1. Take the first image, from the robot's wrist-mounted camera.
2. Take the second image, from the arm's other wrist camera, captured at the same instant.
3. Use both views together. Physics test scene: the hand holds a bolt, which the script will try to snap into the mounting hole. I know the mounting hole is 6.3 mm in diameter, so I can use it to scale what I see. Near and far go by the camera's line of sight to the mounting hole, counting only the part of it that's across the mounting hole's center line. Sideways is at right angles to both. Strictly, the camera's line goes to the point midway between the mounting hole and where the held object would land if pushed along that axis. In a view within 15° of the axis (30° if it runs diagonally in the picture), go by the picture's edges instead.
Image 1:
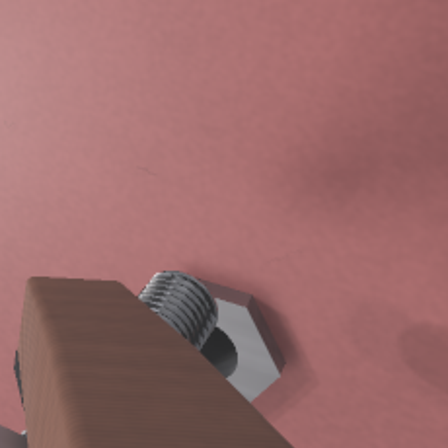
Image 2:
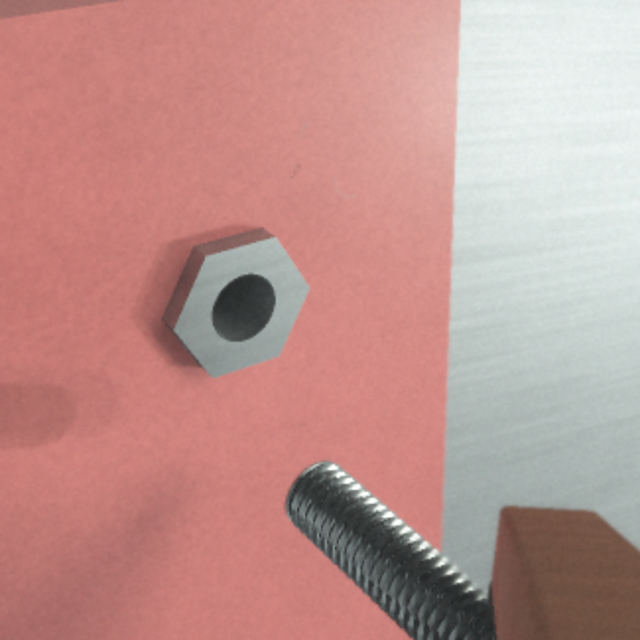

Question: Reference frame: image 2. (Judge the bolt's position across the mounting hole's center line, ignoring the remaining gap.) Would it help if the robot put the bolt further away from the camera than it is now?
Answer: No
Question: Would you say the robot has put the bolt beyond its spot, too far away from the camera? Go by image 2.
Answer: Yes
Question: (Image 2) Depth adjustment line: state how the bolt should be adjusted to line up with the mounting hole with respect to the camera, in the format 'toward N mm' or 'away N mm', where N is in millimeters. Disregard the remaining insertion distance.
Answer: toward 8.9 mm
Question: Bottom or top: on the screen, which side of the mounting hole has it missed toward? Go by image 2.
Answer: bottom
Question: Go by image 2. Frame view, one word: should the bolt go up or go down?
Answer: up
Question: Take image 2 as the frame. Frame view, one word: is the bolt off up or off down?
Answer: down
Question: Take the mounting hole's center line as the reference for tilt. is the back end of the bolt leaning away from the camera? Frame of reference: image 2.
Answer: yes
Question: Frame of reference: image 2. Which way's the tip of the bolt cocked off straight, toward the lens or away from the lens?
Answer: Toward
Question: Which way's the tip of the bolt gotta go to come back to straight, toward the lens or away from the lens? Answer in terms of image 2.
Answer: Away
